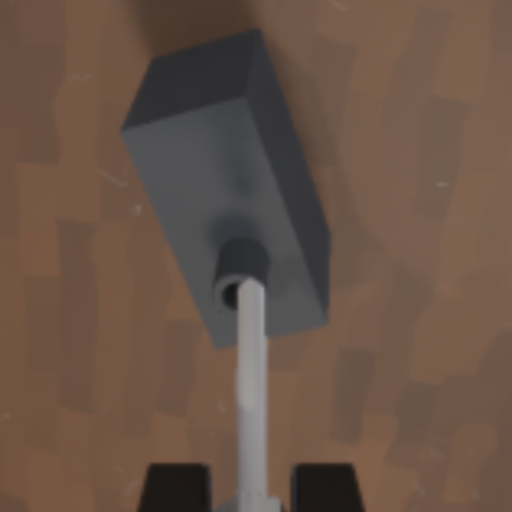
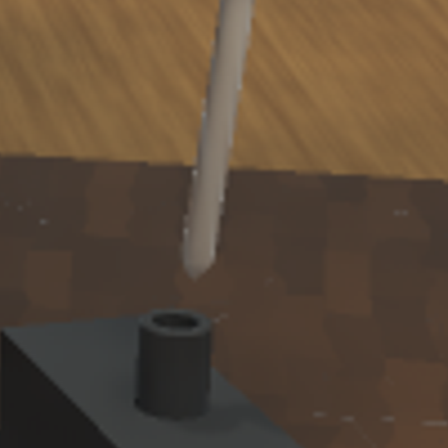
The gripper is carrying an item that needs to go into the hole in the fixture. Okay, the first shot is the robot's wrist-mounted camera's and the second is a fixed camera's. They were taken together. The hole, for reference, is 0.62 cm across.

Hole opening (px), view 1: (237, 297)
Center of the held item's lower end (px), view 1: (251, 281)
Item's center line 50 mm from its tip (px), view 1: (251, 497)
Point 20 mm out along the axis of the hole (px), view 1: (227, 363)
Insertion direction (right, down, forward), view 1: [0.08, -0.61, 0.79]
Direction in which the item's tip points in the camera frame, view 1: [0.00, -0.68, 0.74]
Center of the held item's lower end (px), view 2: (194, 277)
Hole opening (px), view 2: (176, 320)
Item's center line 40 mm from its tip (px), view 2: (234, 18)
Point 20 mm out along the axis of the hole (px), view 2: (183, 187)
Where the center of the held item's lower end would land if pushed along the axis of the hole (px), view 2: (192, 304)
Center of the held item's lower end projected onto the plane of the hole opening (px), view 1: (253, 269)

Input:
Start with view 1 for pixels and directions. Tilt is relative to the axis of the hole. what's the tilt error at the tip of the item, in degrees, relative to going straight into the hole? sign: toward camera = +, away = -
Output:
+4°

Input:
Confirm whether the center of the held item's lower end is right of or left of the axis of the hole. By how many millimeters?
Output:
Right, 2 mm

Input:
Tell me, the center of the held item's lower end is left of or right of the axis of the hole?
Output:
Right

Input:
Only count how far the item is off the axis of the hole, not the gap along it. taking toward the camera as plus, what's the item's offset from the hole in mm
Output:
+7 mm

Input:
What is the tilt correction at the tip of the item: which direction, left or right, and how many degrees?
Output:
Right, 5°

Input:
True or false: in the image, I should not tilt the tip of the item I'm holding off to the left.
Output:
True

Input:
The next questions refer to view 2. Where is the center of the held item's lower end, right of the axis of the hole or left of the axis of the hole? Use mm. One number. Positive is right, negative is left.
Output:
2

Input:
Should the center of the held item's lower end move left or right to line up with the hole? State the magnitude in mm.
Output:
Left, 2 mm
